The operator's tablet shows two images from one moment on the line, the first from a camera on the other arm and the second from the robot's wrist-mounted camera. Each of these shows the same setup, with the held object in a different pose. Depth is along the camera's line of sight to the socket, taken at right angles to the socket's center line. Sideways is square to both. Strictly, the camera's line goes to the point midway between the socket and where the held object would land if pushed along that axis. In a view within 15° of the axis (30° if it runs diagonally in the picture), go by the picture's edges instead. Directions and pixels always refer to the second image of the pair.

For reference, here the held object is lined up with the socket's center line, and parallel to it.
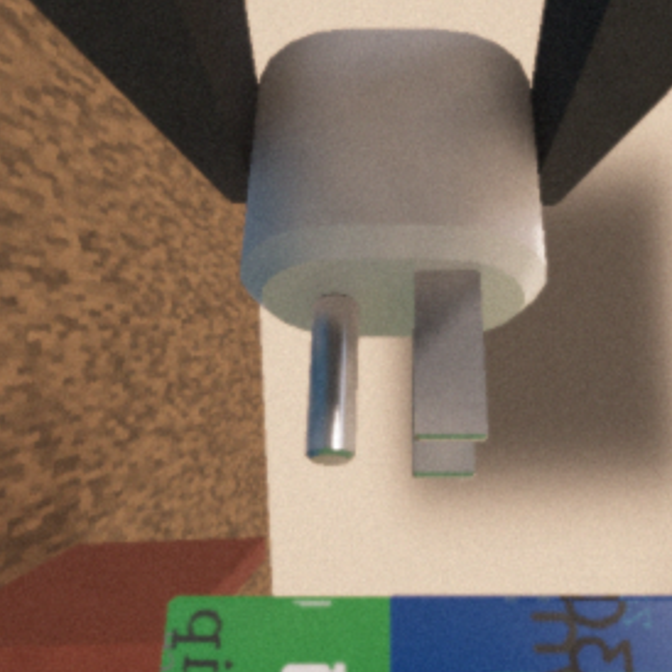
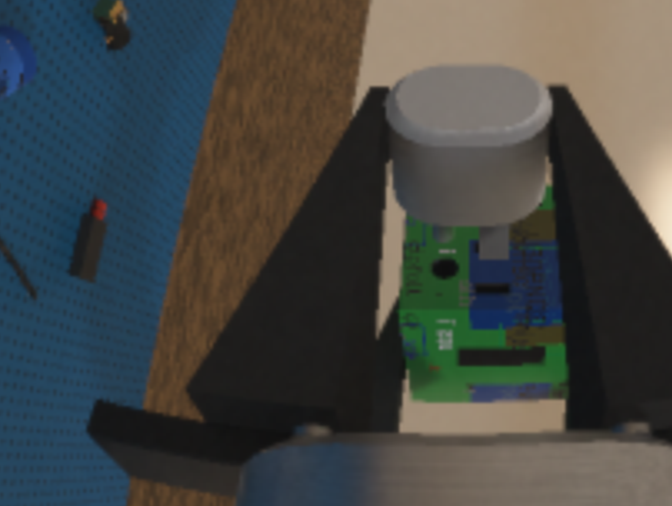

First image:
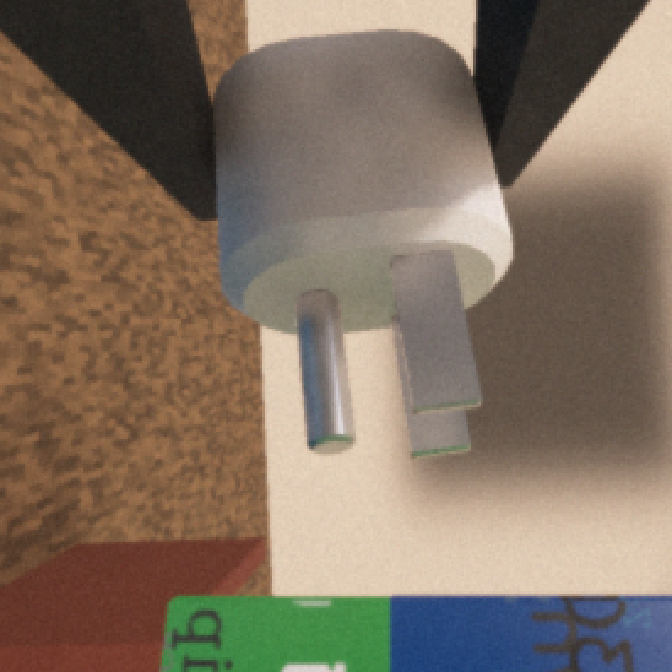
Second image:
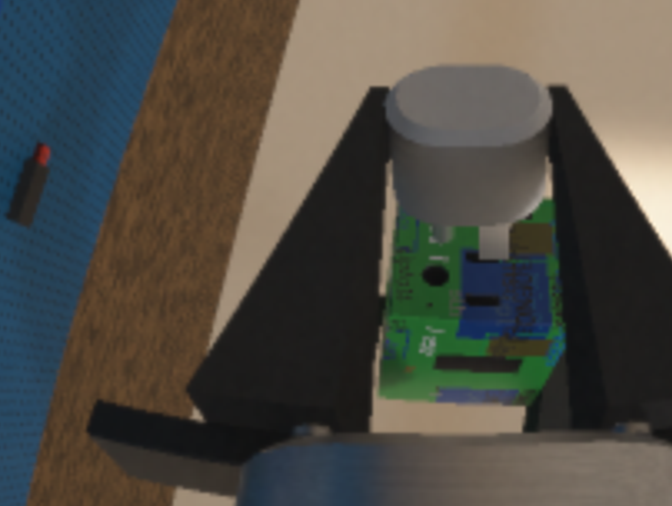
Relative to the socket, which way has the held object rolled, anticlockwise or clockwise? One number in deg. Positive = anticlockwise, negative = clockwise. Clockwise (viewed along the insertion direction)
0

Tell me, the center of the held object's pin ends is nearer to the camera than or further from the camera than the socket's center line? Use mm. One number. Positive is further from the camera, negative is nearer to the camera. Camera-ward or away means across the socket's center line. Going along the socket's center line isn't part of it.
1.7

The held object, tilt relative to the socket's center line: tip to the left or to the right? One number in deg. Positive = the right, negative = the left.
8

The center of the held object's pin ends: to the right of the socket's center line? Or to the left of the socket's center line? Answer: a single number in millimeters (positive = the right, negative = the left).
-0.4
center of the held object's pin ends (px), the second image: (469, 236)
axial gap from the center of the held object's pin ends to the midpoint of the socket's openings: 16.0 mm

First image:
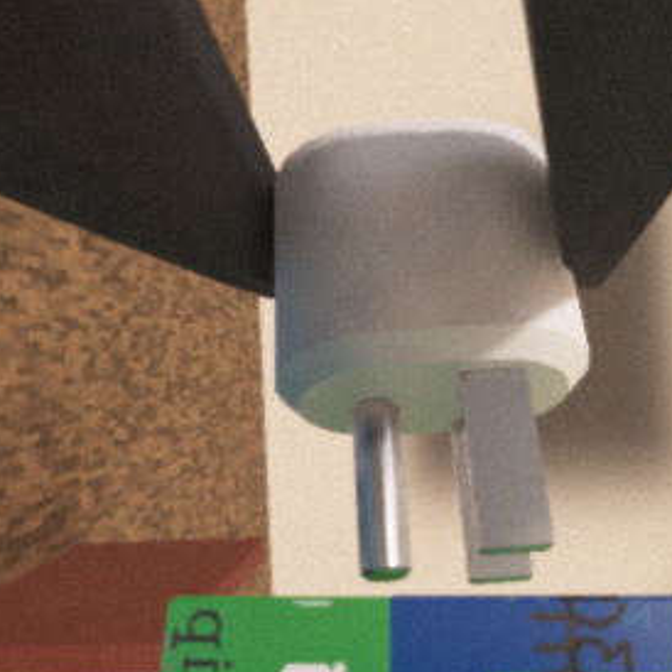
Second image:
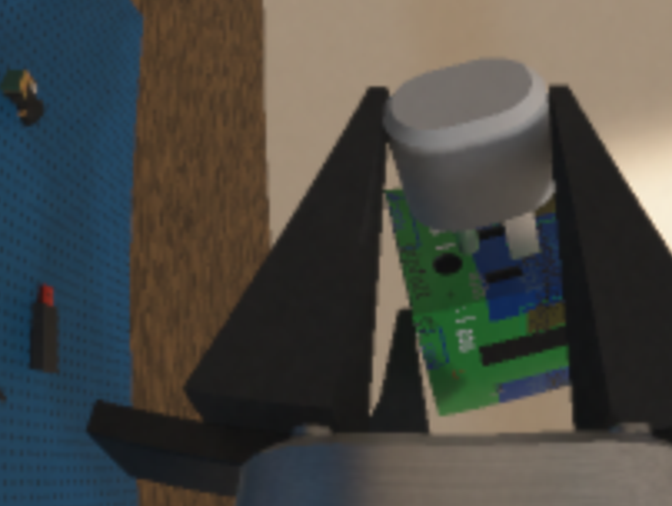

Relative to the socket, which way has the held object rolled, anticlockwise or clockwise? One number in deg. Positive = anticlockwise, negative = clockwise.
0

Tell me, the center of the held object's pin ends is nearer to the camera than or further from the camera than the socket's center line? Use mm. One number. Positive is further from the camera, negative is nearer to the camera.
1.8

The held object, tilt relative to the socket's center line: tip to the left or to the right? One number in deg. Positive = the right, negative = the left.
5

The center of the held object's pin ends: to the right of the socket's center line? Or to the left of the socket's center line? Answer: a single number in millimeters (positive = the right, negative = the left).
5.1
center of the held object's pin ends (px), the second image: (495, 241)
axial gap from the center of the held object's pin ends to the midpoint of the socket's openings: 3.5 mm

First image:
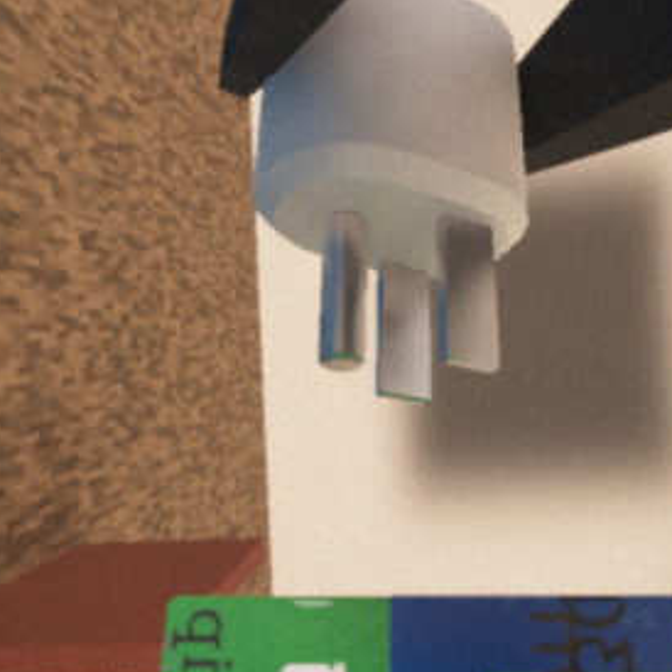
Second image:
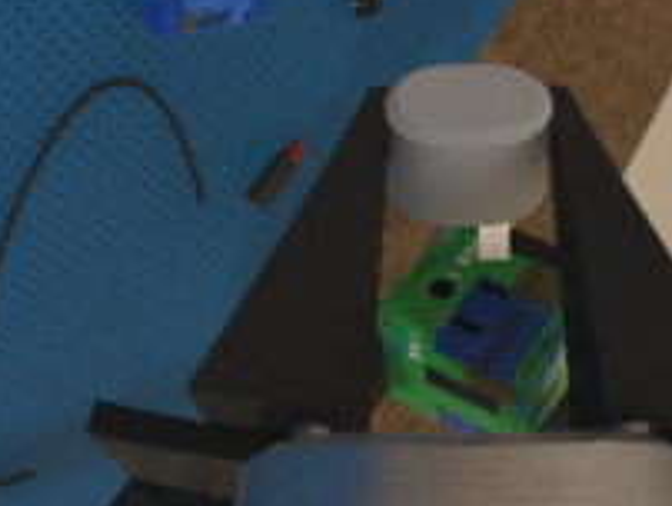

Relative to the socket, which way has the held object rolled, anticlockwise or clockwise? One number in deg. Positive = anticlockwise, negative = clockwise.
31

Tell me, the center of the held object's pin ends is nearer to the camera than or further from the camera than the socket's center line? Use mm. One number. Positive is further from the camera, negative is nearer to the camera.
2.4

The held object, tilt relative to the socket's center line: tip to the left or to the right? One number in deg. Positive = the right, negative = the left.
1

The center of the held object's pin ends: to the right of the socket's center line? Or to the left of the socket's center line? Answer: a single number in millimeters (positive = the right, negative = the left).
1.3
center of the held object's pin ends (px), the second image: (469, 236)
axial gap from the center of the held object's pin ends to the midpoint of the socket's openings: 23.1 mm

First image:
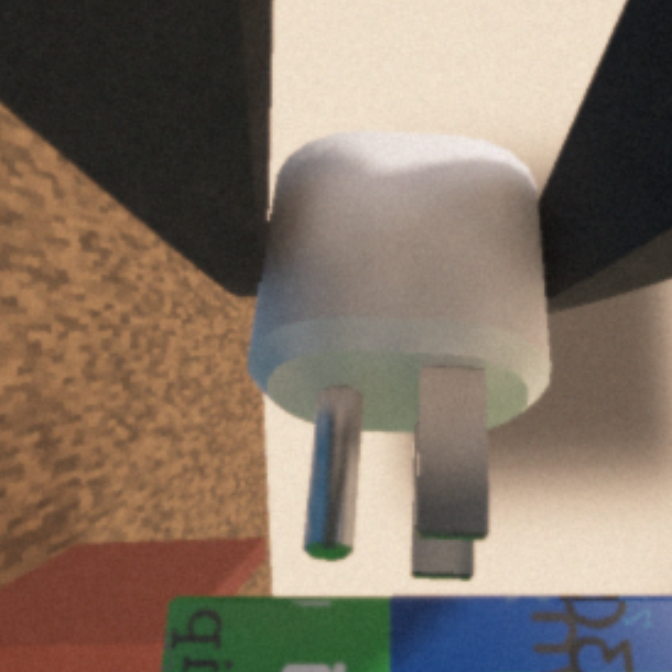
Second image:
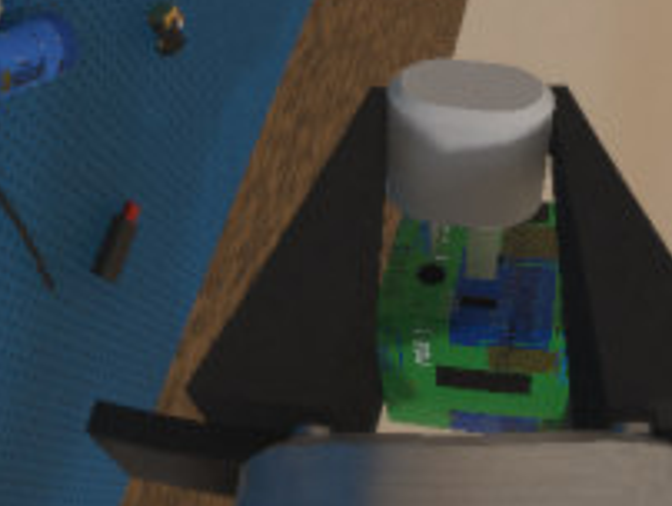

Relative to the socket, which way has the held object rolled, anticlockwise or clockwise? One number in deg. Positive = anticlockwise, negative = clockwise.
1

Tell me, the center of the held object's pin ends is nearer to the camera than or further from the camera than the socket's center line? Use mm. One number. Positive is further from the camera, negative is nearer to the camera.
2.5

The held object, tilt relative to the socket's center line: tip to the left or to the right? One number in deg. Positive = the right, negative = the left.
-3

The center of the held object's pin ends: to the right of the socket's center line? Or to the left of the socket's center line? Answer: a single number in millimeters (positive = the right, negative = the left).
0.3
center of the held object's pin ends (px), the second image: (459, 255)
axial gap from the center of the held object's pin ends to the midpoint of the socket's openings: 5.1 mm

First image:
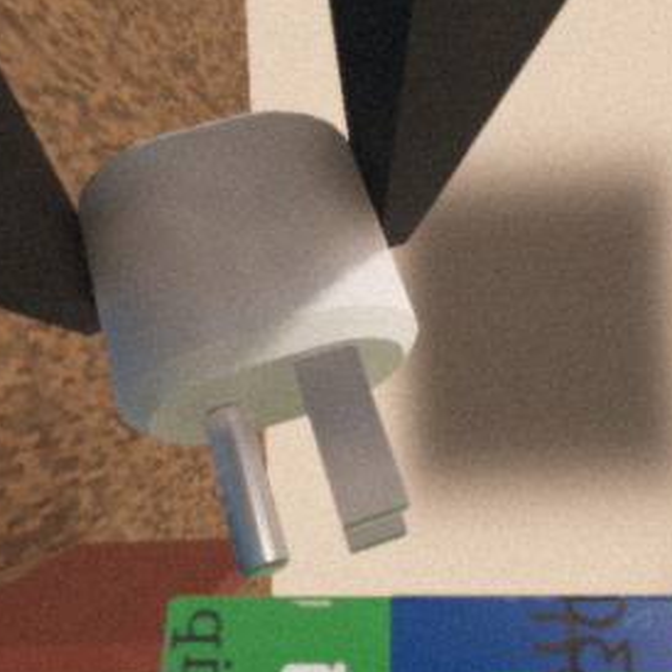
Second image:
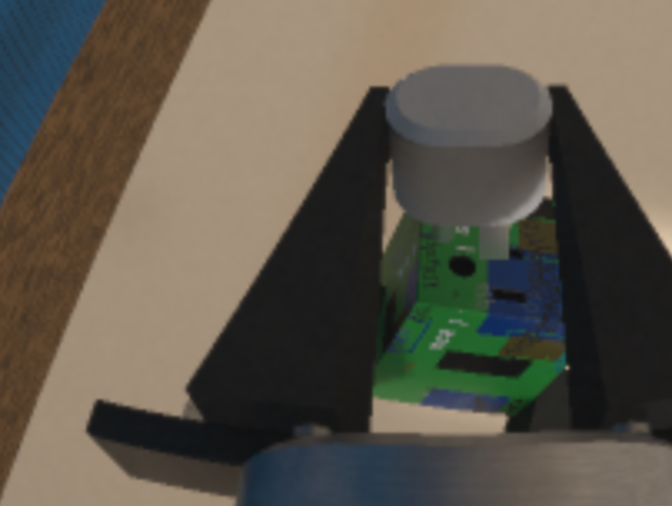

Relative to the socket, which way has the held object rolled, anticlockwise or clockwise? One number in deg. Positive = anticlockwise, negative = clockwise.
0

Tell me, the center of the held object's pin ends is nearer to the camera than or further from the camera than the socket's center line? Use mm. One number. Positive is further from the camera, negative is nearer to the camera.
1.4

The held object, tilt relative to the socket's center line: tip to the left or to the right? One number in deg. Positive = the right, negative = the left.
17

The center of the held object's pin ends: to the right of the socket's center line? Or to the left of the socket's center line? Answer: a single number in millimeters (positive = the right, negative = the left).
-7.5
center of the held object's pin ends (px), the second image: (469, 236)
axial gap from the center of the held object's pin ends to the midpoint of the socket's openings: 6.0 mm
